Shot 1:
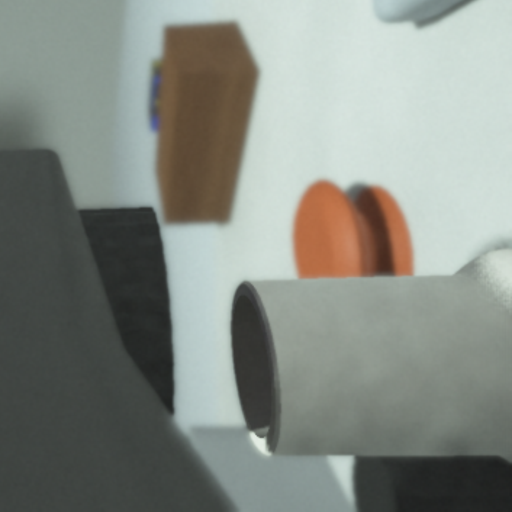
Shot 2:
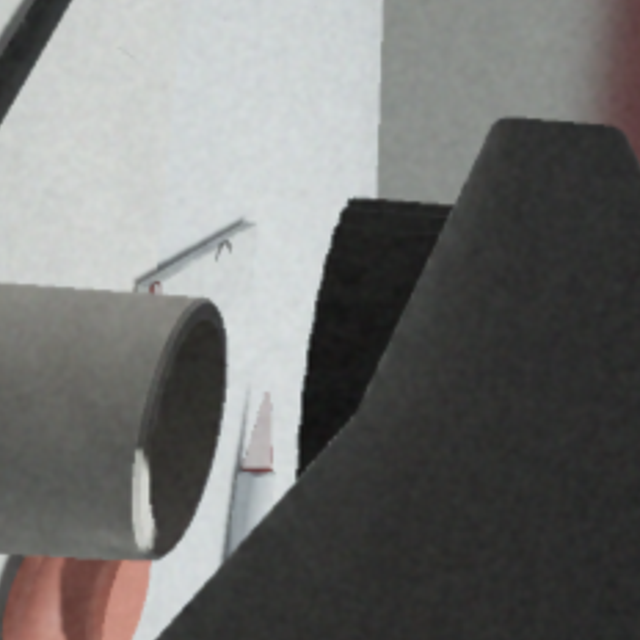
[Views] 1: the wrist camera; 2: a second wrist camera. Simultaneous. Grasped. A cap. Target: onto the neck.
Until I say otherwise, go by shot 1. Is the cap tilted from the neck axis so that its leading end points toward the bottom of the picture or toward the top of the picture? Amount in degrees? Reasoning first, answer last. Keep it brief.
Leading end at [157, 317]
10 mm back along its center line: [57, 319]
If it were straight, that would be at [57, 319]
The difference has a component of 0.0 px toward the top of the picture
At about 10.29 px/mm, that's 0.0 / 10.29 = 0.0 mm
Its tail end leans asin(0.0 / 10) = 0° that way
Answer: 0°
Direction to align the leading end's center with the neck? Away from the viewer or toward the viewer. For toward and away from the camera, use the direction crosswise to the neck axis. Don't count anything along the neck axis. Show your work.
Shot 1: leading end at [157, 317], neck at [249, 363]
Shot 2: leading end at [336, 364], neck at [190, 423]
Let g be the gap along the axis, d the offset away from shot 1's camera, and s the offset downward in shot 1
s ≈ -4.4 mm
In shot 1 it looks 8.1 mm out along the axis: 0.97 g + 0.24 d + 0.01 s = 8.1
In shot 2 it looks -4.2 mm across the axis (down is positive): -0.71 d + 0.7 s = -4.2
Solving: g = 8.0 mm, d = 1.6 mm
Answer: Toward
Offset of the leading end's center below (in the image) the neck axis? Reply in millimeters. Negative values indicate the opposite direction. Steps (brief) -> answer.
Leading end at [157, 317], neck at [249, 363]
Gap along the axis ≈ 8.0 mm
Pushed straight on, it lands at [240, 315]
Its miss has a component of 48.6 px toward the top of the picture
Scale that way ≈ 11.01 px/mm
Offset = 48.6 / 11.01 = 4.4 mm
Answer: -4.4
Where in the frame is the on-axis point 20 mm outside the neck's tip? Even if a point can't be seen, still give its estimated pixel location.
[36, 366]
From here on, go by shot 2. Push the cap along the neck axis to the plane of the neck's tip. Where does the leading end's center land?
[212, 355]
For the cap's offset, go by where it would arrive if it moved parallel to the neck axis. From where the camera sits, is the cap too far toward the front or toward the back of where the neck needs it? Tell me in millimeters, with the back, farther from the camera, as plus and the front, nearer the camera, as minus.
+2.2 mm
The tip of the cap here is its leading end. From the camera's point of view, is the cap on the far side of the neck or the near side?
The far side
